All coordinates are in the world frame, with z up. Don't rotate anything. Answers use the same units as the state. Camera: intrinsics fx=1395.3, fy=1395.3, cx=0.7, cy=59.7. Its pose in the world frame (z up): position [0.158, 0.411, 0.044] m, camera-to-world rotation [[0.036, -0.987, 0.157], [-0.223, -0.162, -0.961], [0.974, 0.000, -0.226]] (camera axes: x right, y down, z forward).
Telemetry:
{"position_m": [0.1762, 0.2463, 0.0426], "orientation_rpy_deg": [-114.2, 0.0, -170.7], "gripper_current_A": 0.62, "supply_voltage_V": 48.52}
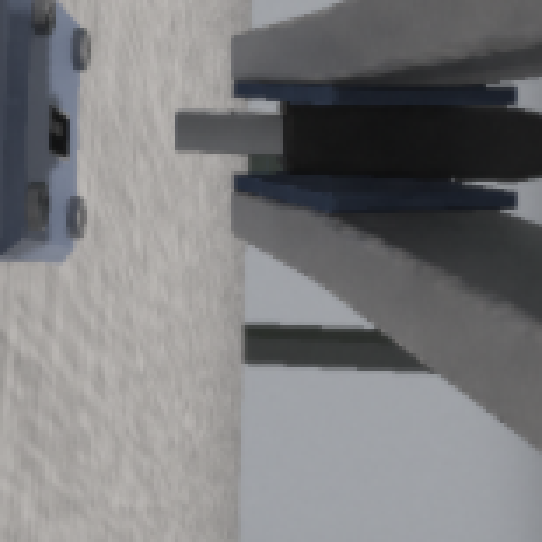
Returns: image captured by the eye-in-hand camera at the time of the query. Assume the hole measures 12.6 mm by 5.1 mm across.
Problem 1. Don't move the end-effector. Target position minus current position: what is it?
[0.0000, 0.0000, 0.0000]
